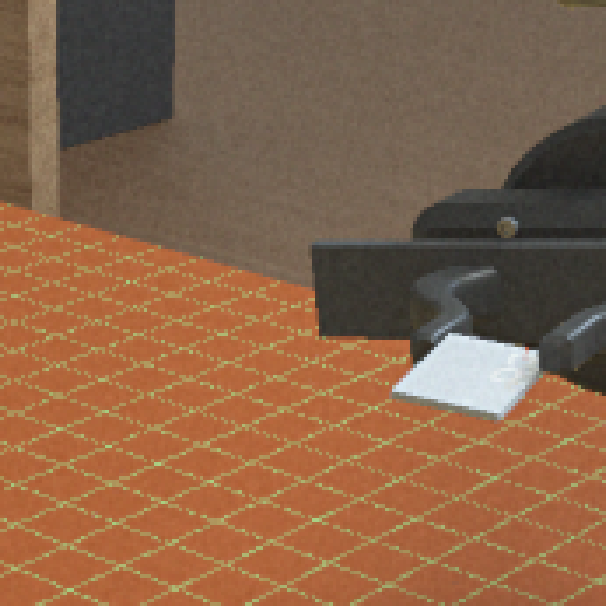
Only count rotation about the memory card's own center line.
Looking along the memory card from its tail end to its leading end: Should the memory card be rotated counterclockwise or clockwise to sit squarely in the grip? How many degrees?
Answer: Clockwise, 10 deg

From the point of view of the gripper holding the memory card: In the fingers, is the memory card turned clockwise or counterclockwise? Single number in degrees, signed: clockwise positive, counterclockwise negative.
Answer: -10

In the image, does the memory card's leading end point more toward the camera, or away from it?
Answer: Toward

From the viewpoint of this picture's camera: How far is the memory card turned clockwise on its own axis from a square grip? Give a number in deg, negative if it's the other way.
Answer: 10
